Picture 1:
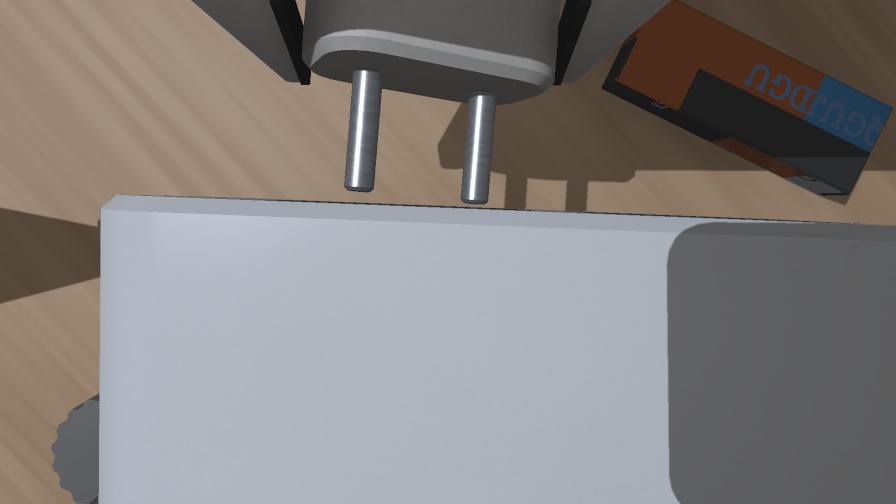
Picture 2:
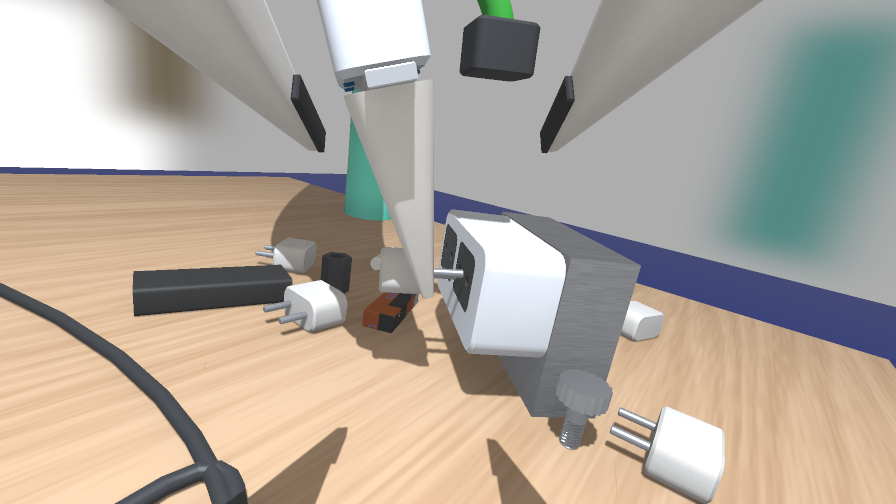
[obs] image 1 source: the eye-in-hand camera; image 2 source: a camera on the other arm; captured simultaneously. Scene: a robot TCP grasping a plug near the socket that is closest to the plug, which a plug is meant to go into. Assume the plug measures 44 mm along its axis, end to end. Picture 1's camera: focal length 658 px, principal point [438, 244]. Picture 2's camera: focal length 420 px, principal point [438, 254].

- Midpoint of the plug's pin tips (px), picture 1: [418, 197]
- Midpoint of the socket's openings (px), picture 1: [404, 205]
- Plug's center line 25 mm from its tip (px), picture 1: [432, 33]
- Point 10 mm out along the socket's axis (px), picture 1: [407, 138]
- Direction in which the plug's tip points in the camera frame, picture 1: [-0.08, 1.00, 0.01]
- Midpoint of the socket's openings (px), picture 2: [462, 275]
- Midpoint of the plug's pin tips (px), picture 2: [459, 274]
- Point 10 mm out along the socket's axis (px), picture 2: [445, 273]
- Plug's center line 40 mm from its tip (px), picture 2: [387, 270]
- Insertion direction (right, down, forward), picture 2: [0.98, 0.10, 0.19]
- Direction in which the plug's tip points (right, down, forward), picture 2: [0.99, 0.06, 0.14]
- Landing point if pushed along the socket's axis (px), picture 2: [461, 275]
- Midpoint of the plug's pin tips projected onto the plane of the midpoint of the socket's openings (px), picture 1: [418, 205]

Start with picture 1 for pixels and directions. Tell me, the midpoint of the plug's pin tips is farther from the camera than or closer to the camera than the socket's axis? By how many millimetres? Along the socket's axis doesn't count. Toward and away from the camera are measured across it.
Farther, 1 mm

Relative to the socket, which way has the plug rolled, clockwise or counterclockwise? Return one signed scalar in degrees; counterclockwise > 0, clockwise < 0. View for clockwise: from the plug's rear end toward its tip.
23

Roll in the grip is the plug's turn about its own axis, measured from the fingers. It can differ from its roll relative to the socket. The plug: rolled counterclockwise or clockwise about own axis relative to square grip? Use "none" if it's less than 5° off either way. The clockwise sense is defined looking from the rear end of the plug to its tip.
Counterclockwise

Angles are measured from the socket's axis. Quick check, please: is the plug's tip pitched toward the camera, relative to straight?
Yes

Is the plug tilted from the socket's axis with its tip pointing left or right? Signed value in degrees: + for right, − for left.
-3

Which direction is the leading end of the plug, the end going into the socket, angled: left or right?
left

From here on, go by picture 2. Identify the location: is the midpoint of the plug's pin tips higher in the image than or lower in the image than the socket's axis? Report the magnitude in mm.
0 mm
